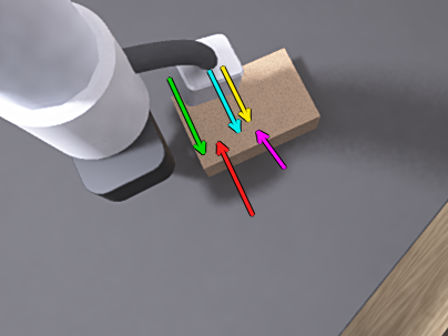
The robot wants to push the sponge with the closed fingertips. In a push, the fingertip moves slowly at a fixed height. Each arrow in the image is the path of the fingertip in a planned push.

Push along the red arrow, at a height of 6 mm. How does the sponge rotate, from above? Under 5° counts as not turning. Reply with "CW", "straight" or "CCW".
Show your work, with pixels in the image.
The push goes from (252, 214) to (219, 143).
In the image, it goes mostly up.
The center of mass is at (246, 113).
The push's line passes left of the center of mass.
Pushing up, left of the center of mass, turns it clockwise.
Answer: CW
